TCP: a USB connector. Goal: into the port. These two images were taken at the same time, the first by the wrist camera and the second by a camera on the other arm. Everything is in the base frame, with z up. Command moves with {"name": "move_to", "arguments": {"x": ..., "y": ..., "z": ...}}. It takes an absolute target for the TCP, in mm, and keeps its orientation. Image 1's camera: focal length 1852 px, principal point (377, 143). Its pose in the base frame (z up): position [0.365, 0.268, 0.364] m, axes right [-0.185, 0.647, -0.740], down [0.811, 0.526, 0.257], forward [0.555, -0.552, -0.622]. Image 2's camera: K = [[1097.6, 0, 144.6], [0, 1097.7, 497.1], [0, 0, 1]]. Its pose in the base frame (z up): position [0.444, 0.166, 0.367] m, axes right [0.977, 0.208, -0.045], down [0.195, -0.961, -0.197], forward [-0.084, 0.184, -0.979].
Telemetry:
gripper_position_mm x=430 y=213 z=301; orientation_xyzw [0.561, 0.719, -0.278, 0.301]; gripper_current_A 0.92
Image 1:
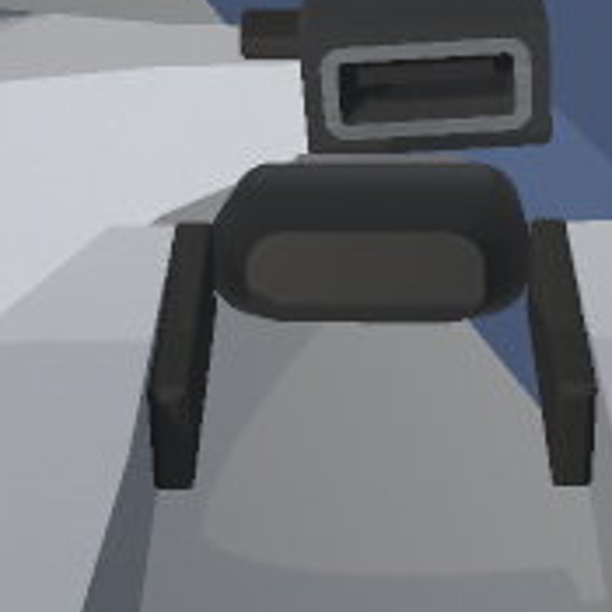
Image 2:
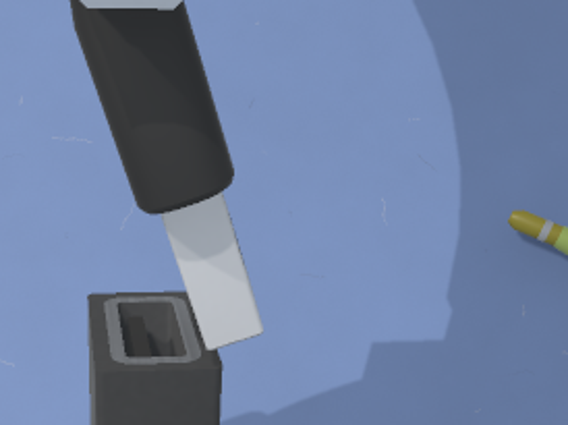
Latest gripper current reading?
0.92 A
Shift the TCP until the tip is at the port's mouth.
{"name": "move_to", "arguments": {"x": 424, "y": 212, "z": 297}}
